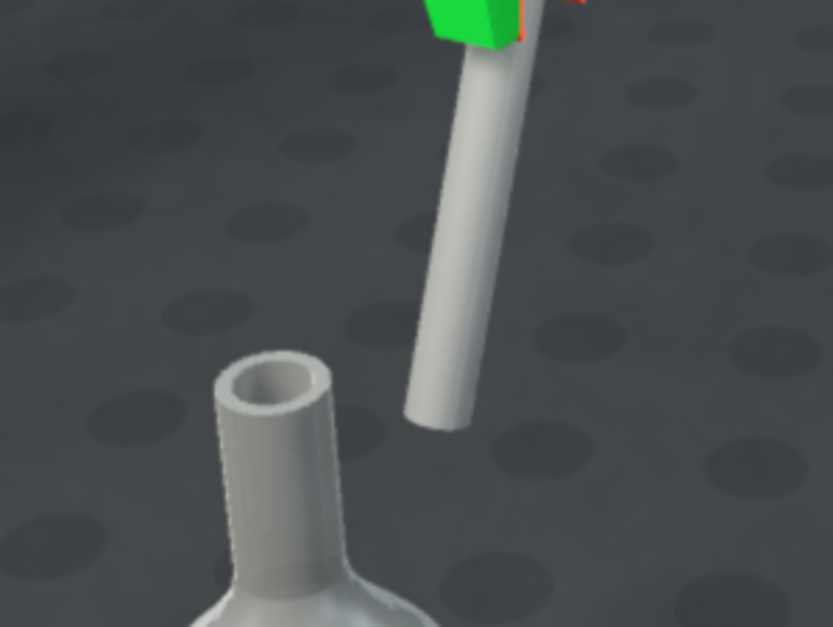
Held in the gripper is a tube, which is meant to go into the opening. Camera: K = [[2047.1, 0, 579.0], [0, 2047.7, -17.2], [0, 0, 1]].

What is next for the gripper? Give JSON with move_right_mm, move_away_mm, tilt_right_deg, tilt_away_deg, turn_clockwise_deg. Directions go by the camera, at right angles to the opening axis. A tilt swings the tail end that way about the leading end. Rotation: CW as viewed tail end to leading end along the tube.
{"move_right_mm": -21.7, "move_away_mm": 19.7, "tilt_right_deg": -14, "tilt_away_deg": -13, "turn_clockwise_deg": 0}
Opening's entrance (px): (272, 382)
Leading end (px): (437, 417)
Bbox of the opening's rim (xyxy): [231, 360, 313, 405]
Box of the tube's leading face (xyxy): [404, 405, 470, 429]
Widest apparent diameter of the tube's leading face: 67 px
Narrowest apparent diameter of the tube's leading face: 23 px
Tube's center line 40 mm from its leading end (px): (488, 123)
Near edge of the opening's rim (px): (273, 405)
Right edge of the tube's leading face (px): (470, 421)
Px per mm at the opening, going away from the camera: 3.9
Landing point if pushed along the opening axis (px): (439, 445)
